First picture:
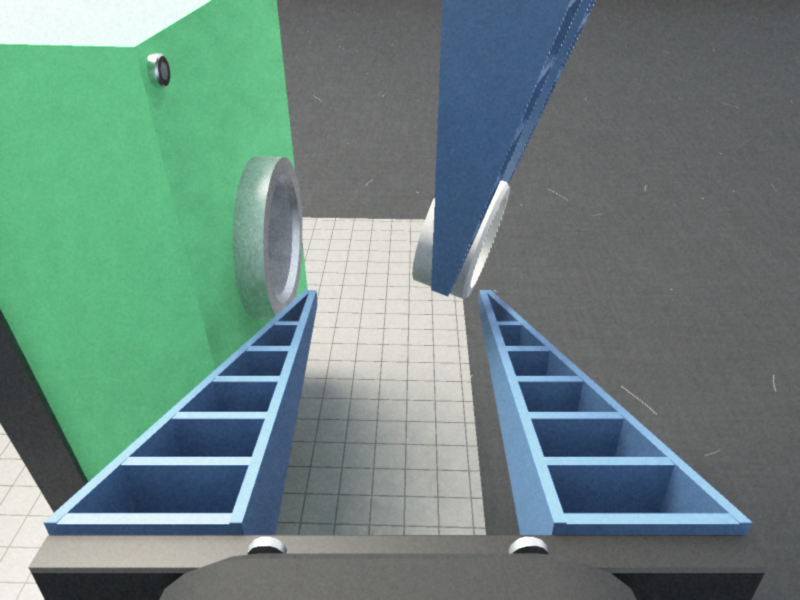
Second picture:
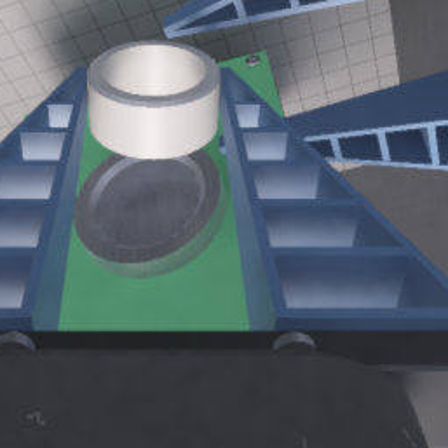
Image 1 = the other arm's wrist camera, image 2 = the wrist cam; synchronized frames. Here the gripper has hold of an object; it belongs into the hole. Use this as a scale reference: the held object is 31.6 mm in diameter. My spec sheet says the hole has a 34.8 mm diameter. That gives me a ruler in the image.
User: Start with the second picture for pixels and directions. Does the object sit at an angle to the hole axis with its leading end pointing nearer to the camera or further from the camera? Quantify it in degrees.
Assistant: Nearer, 5°

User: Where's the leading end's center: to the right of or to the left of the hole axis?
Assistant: Right

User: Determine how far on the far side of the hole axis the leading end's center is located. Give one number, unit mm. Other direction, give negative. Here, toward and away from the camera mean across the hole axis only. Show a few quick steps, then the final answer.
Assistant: The second picture: leading end at (153, 120), hole at (145, 195)
The first picture: leading end at (436, 224), hole at (285, 239)
Let g be the gap along the axis, d the offset away from the second picture's camera, and s the offset to the right in the second picture
s ≈ 11.1 mm
In the second picture it looks 15.4 mm out along the axis: 0.67 g + 0.74 d - 0.03 s = 15.4
In the first picture it looks 38.7 mm out along the axis: 0.97 g + 0.18 d - 0.16 s = 38.7
Solving: g = 45.4 mm, d = -19.9 mm
Answer: -19.9

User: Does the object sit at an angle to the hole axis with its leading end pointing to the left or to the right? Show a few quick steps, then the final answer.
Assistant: Leading end at (153, 120)
10 mm back along its center line: (153, 85)
If it were straight, that would be at (141, 91)
The difference has a component of 14.2 px to the right
At about 4.2 px/mm, that's 14.2 / 4.2 = 3.4 mm
Its back end leans asin(3.4 / 10) = 20° that way, so its leading end points to the left
Answer: Left
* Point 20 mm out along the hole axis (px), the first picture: (350, 242)
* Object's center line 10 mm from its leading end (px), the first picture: (471, 237)
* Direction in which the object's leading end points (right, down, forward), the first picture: [-0.91, -0.36, 0.18]
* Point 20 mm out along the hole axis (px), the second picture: (124, 154)
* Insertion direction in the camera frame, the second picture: [0.30, 0.71, 0.64]
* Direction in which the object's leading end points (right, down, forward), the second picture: [0.00, 0.86, 0.52]
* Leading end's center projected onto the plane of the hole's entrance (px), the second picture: (200, 226)
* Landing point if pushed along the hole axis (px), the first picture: (265, 217)
